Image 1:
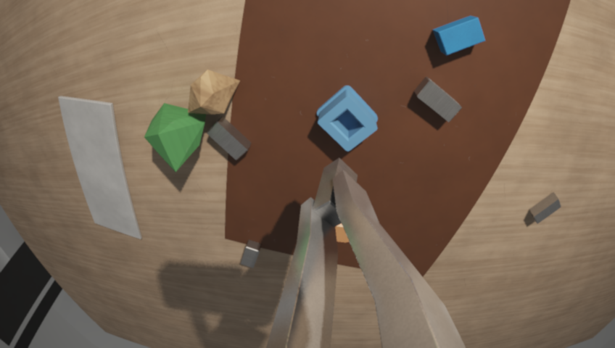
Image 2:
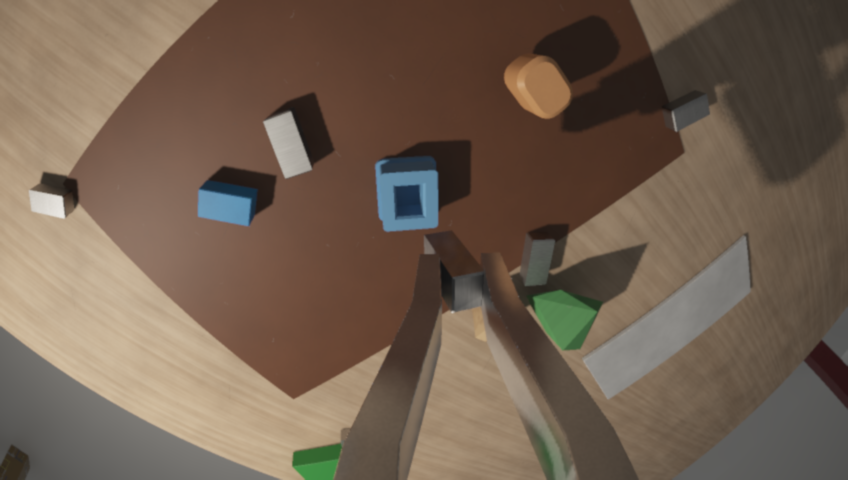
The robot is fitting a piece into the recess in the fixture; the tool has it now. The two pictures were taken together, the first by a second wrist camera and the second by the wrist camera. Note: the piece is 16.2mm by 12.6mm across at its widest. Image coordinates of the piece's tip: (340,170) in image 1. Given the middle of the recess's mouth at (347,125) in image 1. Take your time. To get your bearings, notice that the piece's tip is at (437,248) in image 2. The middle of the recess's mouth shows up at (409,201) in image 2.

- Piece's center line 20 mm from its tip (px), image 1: (336,193)
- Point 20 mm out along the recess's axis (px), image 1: (348,137)
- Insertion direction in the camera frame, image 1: [0.10, -0.56, 0.82]
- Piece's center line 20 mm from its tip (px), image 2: (453,271)
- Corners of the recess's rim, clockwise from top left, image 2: (395,186), (423,185), (423,215), (397,217)
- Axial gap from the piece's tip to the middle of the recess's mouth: 54 mm
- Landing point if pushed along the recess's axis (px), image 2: (421,200)
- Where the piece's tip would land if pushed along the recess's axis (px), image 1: (341,130)
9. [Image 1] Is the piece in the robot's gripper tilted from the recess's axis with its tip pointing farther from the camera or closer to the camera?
Closer
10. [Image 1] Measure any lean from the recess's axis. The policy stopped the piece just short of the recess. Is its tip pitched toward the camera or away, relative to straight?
Its tip is pitched toward the camera.
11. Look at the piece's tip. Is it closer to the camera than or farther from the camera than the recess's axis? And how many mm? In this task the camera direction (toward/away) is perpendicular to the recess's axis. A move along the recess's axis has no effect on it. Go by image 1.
4 mm farther
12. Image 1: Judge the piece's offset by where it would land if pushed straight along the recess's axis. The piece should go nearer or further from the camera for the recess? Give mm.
Nearer, 4 mm.
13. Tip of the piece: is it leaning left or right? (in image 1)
Right.
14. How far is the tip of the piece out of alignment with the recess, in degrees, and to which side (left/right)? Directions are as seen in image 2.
9 degrees, left
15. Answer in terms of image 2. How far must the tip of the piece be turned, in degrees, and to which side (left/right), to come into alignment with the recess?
9 degrees, right
